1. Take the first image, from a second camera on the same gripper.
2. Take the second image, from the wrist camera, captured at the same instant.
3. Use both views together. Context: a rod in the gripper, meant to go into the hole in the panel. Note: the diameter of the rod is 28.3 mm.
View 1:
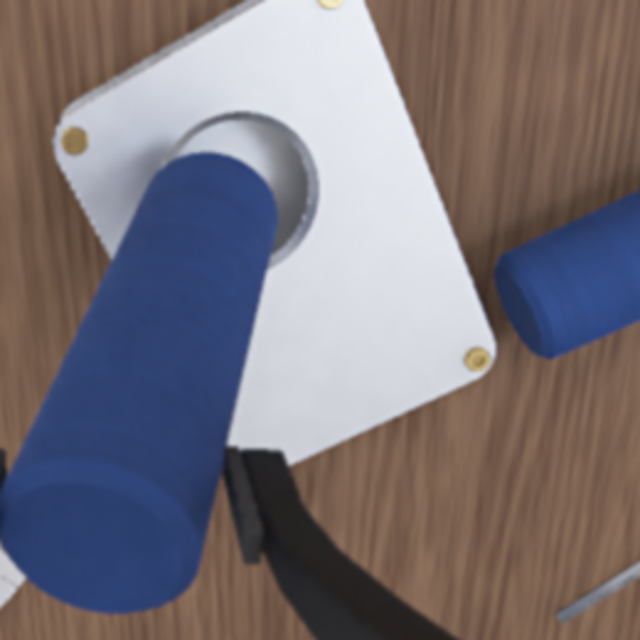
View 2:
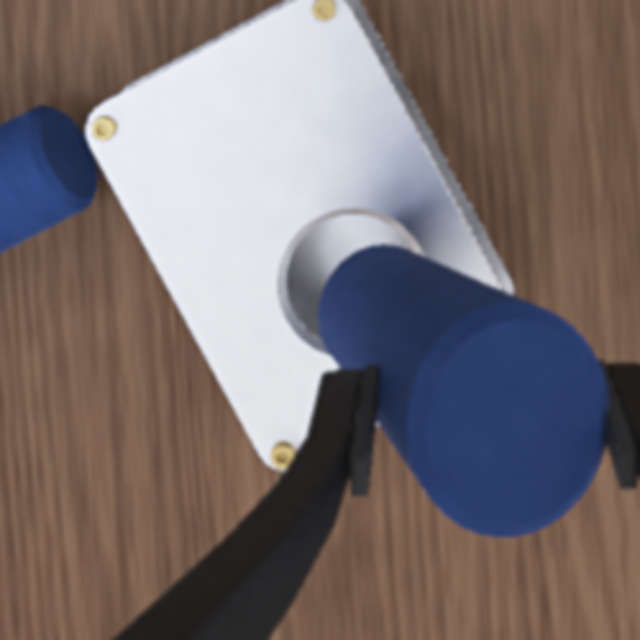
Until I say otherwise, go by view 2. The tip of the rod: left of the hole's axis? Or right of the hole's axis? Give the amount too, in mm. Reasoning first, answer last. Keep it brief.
Tip at [379, 309], hole at [352, 283]
Gap along the axis ≈ 15.0 mm
Pushed straight in, it lands at [383, 282]
Its miss has a component of 30.1 px right
Scale that way ≈ 4.16 px/mm
Offset = 30.1 / 4.16 = 7.2 mm
Answer: right, 7.2 mm
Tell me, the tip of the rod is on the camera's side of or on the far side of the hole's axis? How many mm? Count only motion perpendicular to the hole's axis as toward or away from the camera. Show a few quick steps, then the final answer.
View 2: tip at [379, 309], hole at [352, 283]
View 1: tip at [210, 213], hole at [237, 197]
Let g be the gap along the axis, d the offset away from view 2's camera, and s the offset to the right in view 2
s ≈ 7.2 mm
In view 2 it looks 4.0 mm out along the axis: 0.38 g + 0.92 d - 0.03 s = 4.0
In view 1 it looks -0.5 mm out along the axis: 0.23 g - 0.68 d - 0.69 s = -0.5
Solving: g = 14.8 mm, d = -1.5 mm
Answer: camera's side, 1.5 mm
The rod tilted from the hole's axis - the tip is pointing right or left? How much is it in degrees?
left, 11 degrees
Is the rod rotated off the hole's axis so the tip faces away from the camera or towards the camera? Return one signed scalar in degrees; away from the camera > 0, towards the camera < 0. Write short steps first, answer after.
Tip at [379, 309]
50 mm back along its center line: [431, 351]
If it were straight, that would be at [361, 434]
The difference has a component of 83.4 px towards the camera
At about 5.71 px/mm, that's 83.4 / 5.71 = 14.6 mm
Its rear end leans asin(14.6 / 50) = 17° that way, so its tip points away from the camera
Answer: 17
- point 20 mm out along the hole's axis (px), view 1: [249, 217]
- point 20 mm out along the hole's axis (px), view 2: [344, 320]
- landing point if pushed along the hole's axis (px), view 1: [203, 199]
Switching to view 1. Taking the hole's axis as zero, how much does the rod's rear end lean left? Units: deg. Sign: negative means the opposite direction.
14
